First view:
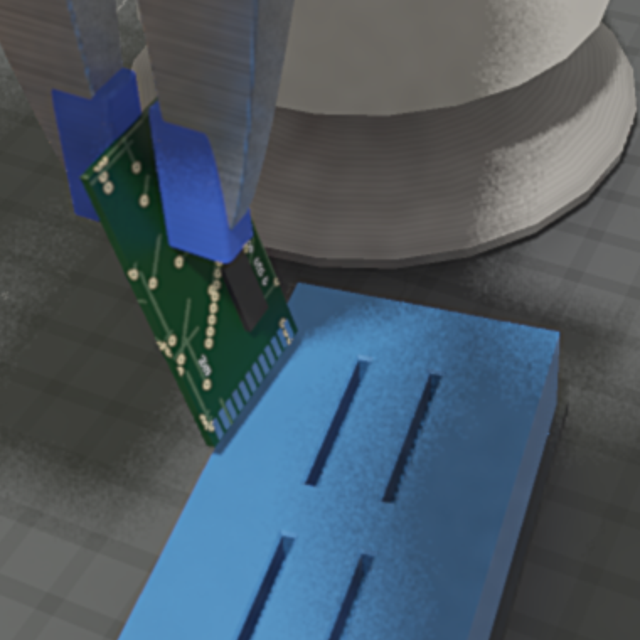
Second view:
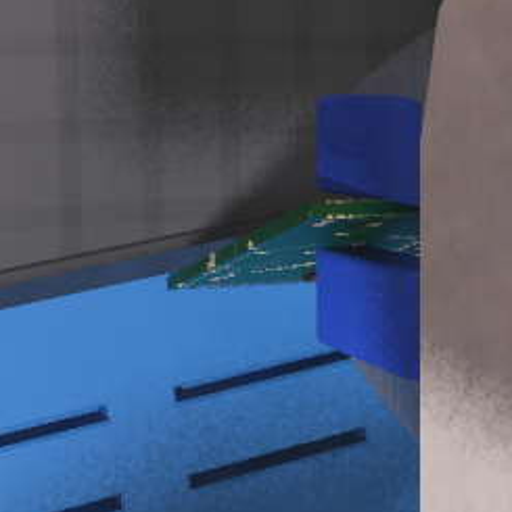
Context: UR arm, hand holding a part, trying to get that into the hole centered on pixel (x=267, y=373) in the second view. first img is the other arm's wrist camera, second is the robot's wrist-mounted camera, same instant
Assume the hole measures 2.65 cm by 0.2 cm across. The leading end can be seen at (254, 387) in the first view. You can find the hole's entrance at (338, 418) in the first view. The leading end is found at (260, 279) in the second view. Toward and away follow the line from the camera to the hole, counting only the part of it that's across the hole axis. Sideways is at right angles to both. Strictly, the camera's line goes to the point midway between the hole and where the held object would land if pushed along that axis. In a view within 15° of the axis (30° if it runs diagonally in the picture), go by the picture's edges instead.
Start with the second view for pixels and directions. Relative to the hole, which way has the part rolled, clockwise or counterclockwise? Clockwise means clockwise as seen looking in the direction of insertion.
Clockwise
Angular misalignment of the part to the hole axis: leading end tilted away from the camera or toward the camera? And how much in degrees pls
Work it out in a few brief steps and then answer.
Leading end at (260, 279)
30 mm back along its center line: (347, 243)
If it were straight, that would be at (358, 314)
The difference has a component of 33.6 px toward the camera
At about 8.15 px/mm, that's 33.6 / 8.15 = 4.1 mm
Its rear end leans asin(4.1 / 30) = 8° that way, so its leading end points away from the camera
So: Away, 8 degrees
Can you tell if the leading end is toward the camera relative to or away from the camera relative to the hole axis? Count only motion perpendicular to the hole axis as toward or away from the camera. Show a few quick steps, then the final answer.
The second view: leading end at (260, 279), hole at (267, 373)
The first view: leading end at (254, 387), hole at (338, 418)
Let g be the gap along the axis, d the offset away from the second view's camera, and s the offset downward in the second view
s ≈ -11.0 mm
In the second view it looks -6.6 mm out along the axis: 0.41 g + 0.91 d + 0.07 s = -6.6
In the first view it looks 5.9 mm out along the axis: 0.66 g + 0.41 d - 0.63 s = 5.9
Solving: g = 3.4 mm, d = -7.9 mm
So: Toward
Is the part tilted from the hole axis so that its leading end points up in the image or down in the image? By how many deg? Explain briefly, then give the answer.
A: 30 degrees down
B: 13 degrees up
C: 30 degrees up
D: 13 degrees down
Leading end at (260, 279)
30 mm back along its center line: (347, 243)
If it were straight, that would be at (358, 314)
The difference has a component of 60.8 px up in the image
At about 8.98 px/mm, that's 60.8 / 8.98 = 6.8 mm
Its rear end leans asin(6.8 / 30) = 13° that way, so its leading end points down in the image
So: D
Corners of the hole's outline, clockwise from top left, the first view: (358, 356), (370, 359), (316, 485), (303, 482)
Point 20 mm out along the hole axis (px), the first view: (331, 327)
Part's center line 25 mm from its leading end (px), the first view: (200, 265)
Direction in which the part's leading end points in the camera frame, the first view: [0.26, 0.83, 0.50]
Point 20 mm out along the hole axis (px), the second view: (328, 405)
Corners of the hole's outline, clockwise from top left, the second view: (175, 388), (353, 344), (355, 358), (178, 403)
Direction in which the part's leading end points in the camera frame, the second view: [-0.30, 0.26, 0.92]
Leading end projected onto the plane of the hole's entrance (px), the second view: (251, 276)
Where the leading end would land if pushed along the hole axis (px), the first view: (256, 402)
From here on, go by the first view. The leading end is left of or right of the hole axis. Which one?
Left
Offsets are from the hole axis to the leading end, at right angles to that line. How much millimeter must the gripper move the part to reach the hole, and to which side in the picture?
12.5 mm to the right
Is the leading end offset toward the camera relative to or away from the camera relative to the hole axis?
Away
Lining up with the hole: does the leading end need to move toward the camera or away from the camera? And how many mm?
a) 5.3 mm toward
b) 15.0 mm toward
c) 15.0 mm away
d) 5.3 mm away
a
